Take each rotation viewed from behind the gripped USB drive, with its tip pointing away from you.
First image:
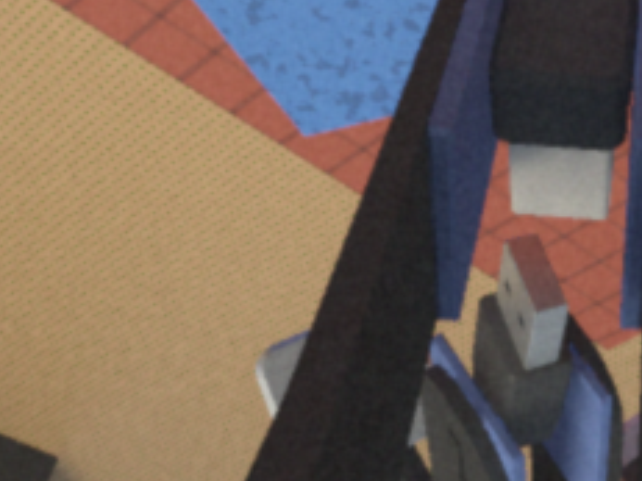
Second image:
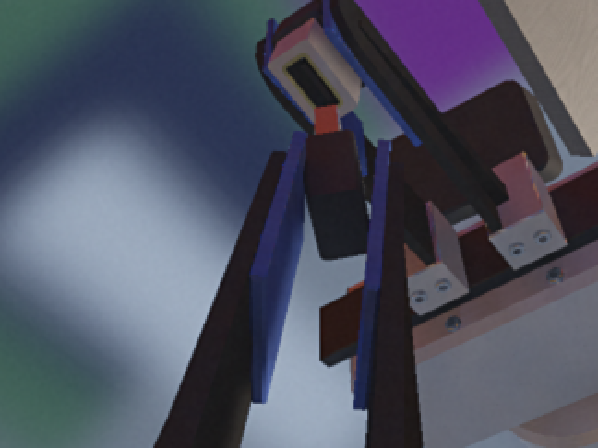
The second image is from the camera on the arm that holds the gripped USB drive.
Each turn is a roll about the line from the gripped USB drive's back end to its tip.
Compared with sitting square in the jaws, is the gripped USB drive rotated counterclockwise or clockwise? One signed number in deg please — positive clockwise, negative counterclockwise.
-13
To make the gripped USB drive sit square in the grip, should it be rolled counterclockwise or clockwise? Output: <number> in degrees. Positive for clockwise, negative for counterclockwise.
+13
